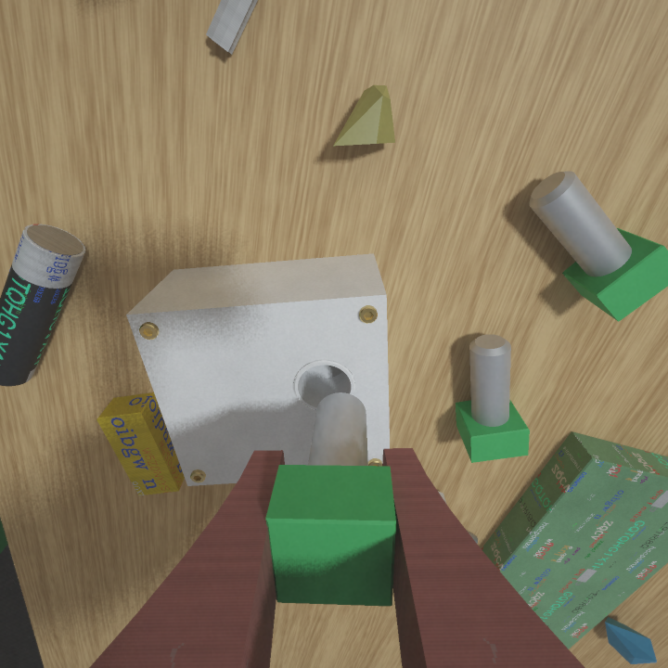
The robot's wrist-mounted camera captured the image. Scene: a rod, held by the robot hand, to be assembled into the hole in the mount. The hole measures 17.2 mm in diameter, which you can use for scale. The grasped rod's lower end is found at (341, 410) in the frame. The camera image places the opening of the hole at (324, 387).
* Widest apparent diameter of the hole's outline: 53 px
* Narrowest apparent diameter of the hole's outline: 44 px
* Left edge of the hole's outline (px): (297, 387)
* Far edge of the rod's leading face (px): (341, 424)
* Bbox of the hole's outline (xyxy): [297, 364, 351, 408]
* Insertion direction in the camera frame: [0.00, -0.47, 0.88]
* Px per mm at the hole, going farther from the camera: 2.6
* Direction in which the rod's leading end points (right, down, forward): [0.05, -0.41, 0.91]
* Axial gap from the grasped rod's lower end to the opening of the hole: 8.5 mm
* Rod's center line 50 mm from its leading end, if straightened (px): (346, 573)
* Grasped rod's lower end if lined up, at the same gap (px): (324, 404)
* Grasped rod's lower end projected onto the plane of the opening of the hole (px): (340, 393)
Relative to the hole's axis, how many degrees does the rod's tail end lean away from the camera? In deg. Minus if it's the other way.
-4.2
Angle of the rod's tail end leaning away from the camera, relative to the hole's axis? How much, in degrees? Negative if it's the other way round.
-4.2
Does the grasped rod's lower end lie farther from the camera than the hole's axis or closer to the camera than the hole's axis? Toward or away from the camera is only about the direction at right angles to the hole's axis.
Farther
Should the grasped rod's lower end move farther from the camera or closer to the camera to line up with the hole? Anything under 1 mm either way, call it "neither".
Closer
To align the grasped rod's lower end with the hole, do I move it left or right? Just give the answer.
Left
